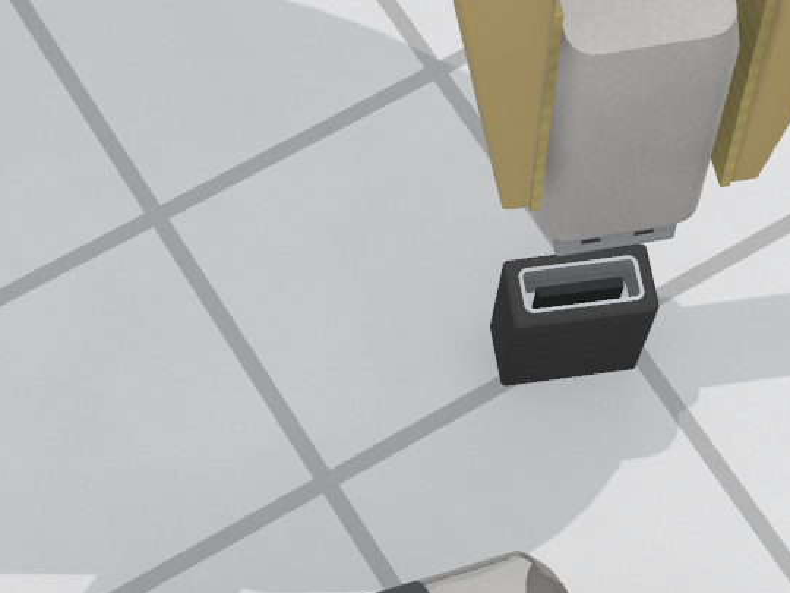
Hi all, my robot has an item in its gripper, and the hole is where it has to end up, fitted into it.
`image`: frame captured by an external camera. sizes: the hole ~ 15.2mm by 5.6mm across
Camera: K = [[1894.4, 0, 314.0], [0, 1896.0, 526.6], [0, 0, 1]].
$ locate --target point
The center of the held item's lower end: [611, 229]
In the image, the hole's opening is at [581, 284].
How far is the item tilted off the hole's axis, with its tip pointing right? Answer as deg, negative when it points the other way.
4
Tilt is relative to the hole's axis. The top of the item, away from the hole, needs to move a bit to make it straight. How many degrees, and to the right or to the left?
4° to the right
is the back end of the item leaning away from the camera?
no
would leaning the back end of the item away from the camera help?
yes
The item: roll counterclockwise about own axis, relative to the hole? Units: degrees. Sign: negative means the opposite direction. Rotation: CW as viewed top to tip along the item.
0
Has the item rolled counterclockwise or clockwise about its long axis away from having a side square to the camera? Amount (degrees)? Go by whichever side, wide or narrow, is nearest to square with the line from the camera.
counterclockwise, 20°
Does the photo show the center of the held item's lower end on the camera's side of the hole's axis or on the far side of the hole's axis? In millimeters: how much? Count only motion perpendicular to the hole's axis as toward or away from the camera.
camera's side, 3.5 mm
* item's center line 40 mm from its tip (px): [643, 46]
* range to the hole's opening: 25.9 cm
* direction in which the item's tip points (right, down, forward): [0.06, 0.32, 0.94]
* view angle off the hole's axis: 28°
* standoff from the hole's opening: 22.4 mm
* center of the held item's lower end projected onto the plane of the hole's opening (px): [585, 310]
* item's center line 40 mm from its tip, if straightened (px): [670, 42]
